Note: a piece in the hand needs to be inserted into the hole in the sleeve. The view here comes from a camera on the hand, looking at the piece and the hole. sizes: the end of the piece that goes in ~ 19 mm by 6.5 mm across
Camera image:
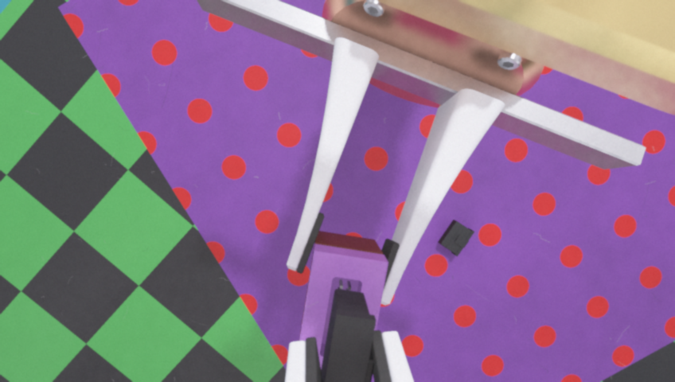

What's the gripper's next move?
It's lined up and straight, so guide it straight in.
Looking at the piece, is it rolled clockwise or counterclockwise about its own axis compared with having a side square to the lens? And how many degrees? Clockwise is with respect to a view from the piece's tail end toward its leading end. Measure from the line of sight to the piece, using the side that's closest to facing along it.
Clockwise, 15°
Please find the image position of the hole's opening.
x=340, y=318
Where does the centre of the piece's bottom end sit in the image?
x=342, y=332
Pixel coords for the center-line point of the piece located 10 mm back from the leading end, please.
x=345, y=359
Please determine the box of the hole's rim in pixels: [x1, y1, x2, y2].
[319, 276, 362, 360]
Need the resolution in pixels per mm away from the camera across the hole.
4.1
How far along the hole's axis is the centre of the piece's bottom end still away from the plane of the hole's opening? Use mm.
6 mm
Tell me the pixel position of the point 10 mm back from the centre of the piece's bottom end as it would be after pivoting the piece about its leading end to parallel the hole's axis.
x=344, y=359
